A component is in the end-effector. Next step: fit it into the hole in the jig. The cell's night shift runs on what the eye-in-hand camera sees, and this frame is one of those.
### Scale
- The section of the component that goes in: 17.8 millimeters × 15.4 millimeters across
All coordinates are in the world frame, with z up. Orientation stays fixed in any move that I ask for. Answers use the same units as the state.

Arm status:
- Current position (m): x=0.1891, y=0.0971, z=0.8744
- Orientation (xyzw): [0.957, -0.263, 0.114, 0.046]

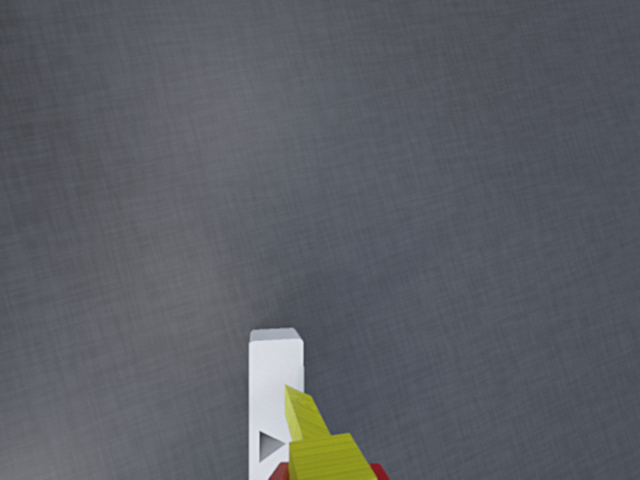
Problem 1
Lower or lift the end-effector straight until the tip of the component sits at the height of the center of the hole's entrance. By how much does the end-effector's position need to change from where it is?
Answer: x=0.0000, y=0.0000, z=-0.0053
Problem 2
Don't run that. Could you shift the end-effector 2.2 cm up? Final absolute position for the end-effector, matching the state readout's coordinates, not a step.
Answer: x=0.1891, y=0.0971, z=0.8964
